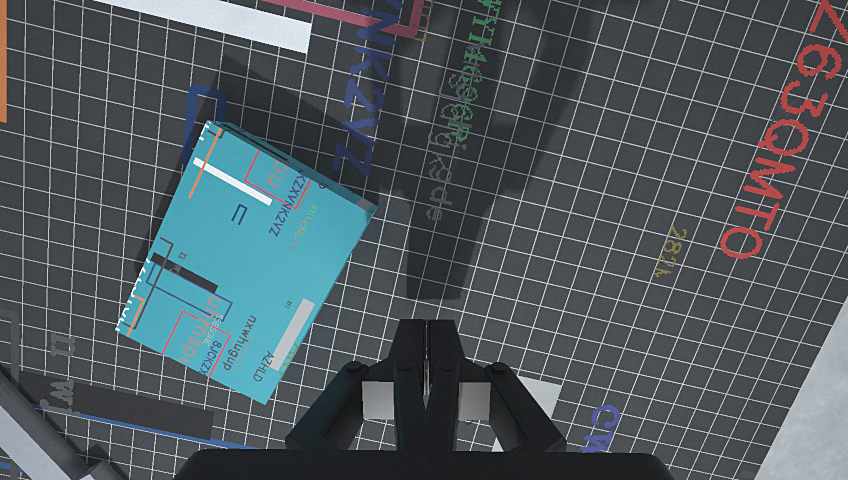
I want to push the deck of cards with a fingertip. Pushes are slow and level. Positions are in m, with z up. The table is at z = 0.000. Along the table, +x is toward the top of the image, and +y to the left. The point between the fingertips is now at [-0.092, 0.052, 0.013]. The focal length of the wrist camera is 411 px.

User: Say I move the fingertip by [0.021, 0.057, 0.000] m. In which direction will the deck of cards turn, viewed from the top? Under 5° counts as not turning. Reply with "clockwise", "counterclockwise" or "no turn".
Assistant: no turn

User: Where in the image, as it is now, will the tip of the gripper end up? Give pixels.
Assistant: [275, 282]

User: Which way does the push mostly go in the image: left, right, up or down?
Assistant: left

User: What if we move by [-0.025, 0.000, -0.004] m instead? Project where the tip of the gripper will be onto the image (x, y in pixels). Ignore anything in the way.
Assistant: [426, 385]
